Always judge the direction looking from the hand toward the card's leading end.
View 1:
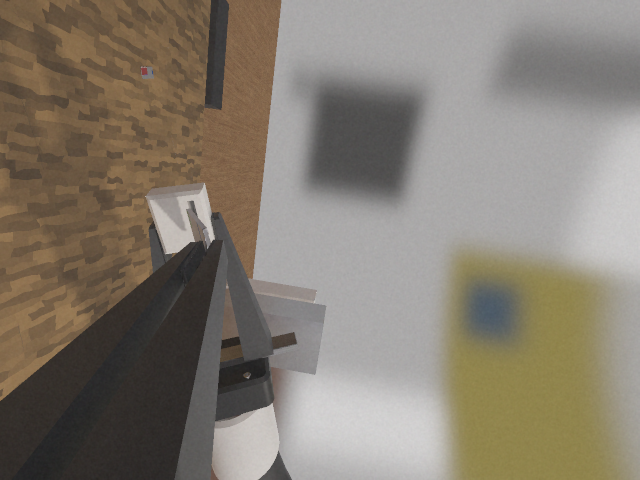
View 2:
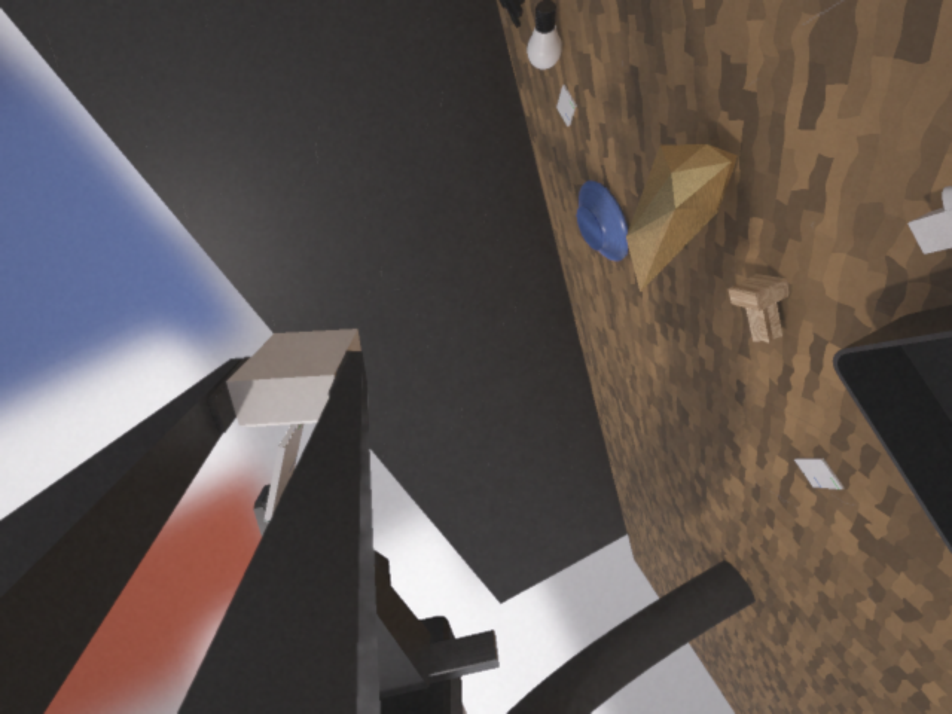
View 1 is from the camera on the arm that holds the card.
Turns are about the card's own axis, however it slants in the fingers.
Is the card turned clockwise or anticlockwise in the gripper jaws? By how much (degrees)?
0°
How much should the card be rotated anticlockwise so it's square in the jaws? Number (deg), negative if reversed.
0
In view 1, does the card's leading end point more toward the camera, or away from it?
away
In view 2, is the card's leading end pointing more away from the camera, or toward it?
toward
